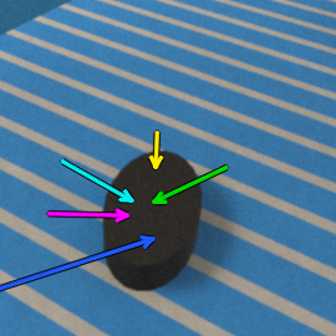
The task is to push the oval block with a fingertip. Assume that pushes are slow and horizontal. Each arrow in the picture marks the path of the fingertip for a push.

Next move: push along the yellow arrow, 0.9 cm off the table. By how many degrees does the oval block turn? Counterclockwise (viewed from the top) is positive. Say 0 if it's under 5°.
0
